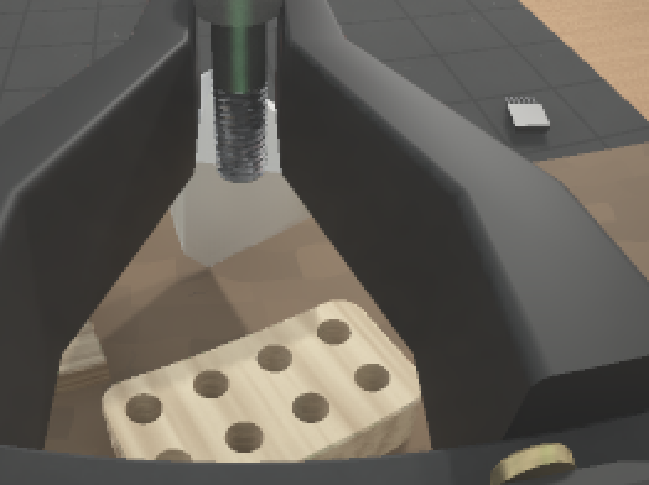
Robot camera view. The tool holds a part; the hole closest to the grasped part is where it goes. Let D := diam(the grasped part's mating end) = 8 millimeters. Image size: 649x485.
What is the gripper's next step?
It's lined up and straight, so slide it straight in.
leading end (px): (241, 168)
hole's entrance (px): (244, 437)
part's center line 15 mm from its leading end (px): (239, 87)
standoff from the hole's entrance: 84.4 mm
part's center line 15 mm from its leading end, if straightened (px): (239, 87)
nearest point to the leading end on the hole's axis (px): (238, 168)
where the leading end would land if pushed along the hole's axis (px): (246, 437)
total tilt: 0°
